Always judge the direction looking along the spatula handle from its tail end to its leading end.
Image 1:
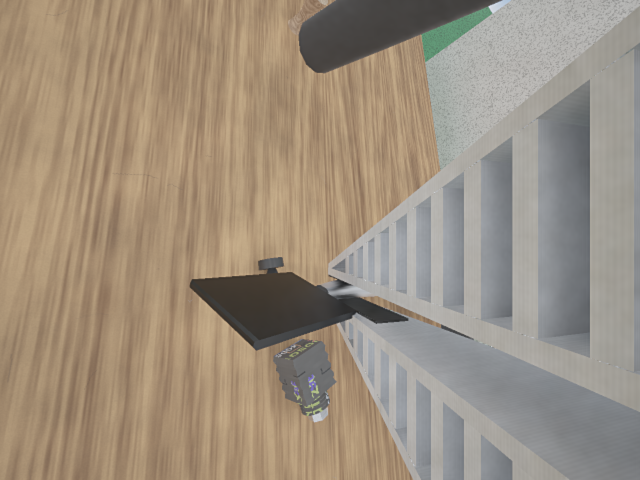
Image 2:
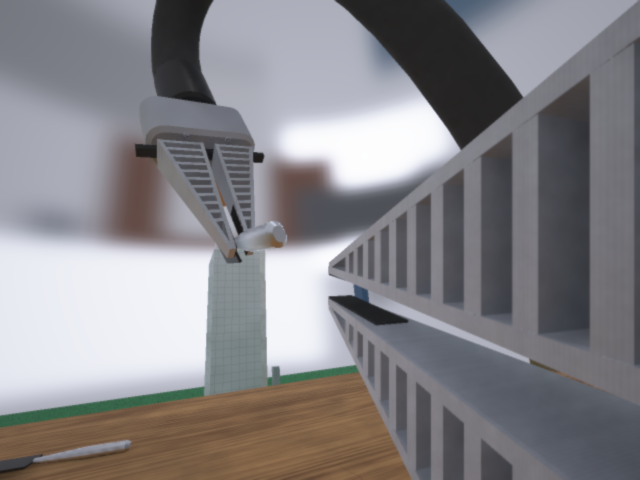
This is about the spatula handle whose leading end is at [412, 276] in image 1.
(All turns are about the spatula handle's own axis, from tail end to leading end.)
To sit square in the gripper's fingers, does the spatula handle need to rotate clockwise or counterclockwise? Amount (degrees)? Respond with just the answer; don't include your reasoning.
20° counterclockwise

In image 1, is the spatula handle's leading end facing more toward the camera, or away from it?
Away
